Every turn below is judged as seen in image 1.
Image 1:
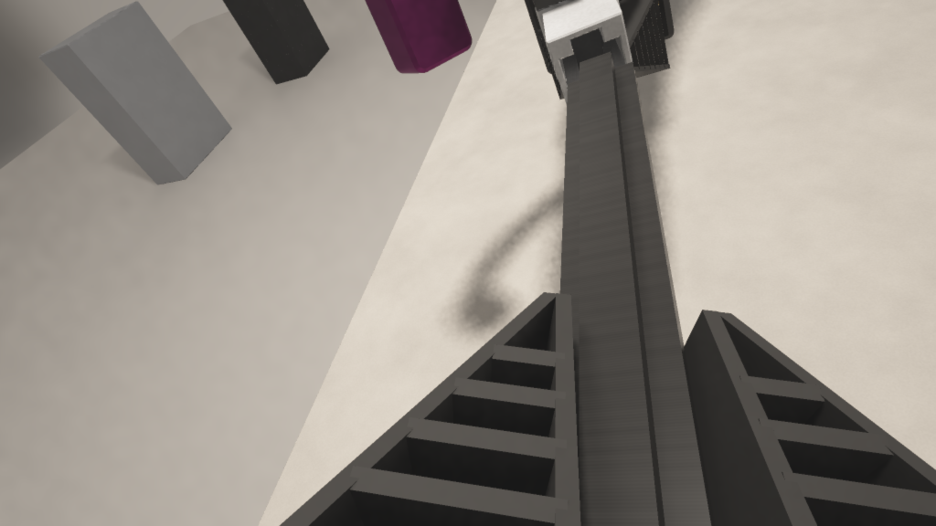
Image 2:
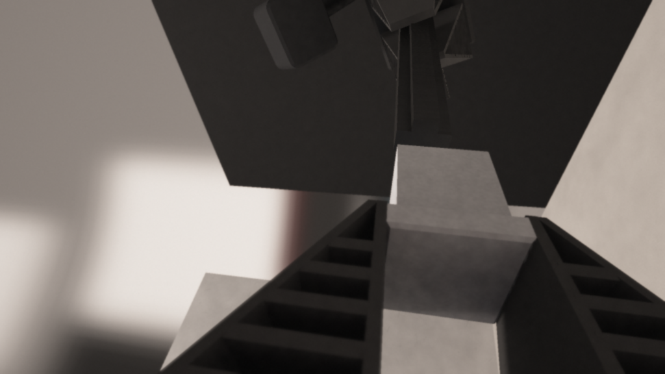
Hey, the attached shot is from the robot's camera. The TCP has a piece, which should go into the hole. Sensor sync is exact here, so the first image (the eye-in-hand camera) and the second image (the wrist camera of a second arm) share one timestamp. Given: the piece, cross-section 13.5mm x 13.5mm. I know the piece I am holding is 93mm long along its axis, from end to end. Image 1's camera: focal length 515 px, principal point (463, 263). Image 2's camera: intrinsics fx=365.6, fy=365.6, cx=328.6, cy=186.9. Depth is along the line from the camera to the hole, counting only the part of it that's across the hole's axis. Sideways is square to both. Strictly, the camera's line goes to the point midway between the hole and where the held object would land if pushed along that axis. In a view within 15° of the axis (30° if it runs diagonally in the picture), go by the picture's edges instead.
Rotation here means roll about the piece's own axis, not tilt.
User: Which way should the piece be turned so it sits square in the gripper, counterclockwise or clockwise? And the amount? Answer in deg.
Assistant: 24° clockwise

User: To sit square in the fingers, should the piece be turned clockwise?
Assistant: Yes
